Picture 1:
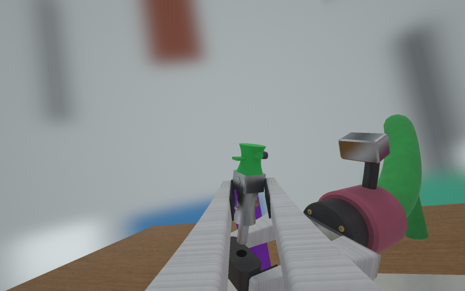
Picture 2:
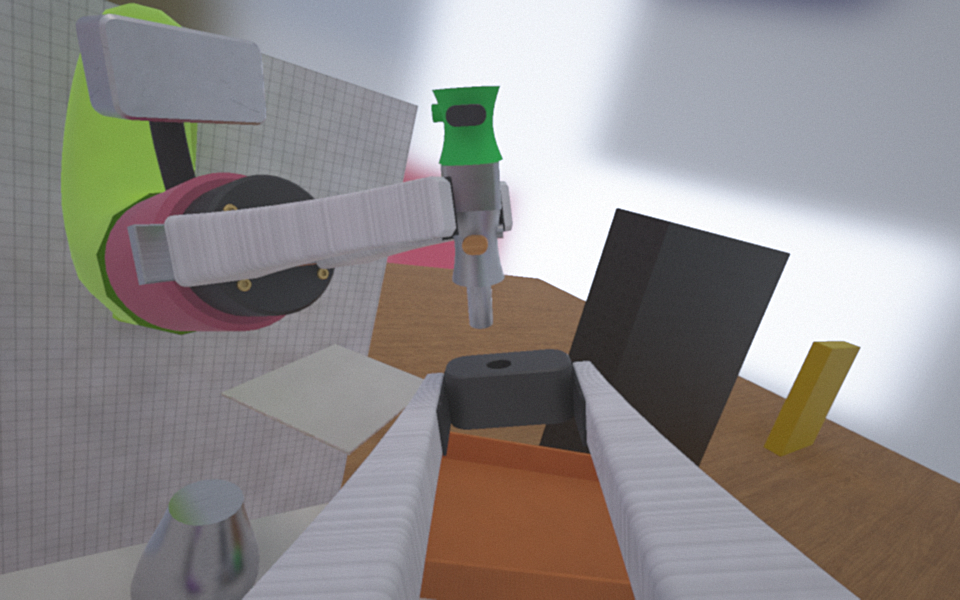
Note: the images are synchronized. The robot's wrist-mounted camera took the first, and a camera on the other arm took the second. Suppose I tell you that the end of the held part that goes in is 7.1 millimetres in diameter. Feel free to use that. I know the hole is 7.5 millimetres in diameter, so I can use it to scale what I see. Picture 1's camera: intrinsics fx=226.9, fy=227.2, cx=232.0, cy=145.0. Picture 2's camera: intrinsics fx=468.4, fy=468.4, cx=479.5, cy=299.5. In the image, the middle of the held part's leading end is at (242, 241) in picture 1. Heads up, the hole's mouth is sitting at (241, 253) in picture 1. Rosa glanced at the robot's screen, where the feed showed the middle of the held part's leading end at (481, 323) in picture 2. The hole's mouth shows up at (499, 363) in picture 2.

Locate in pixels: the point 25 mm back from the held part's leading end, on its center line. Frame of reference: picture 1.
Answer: (245, 205)

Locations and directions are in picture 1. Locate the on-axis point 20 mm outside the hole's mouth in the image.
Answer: (241, 227)

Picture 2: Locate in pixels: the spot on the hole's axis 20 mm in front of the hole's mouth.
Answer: (493, 300)

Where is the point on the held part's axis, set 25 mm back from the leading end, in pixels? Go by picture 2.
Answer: (476, 243)

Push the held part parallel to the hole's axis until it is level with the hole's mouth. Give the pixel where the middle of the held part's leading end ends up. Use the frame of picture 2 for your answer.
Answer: (485, 362)

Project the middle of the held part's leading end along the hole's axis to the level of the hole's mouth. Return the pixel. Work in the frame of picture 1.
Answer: (242, 257)

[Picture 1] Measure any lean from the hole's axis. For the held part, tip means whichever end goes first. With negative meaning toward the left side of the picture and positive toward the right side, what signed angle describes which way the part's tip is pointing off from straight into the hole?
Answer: -6.2°

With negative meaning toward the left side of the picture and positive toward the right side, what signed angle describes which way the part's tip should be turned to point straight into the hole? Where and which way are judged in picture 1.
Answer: +6.2°

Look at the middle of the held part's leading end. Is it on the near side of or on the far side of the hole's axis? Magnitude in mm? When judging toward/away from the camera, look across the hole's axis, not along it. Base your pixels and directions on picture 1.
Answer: 4.9 mm to the near side

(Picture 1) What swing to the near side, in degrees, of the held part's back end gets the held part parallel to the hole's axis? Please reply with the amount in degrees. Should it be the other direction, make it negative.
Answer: 7.1

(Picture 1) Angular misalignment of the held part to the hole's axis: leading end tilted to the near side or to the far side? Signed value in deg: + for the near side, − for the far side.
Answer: 7.1
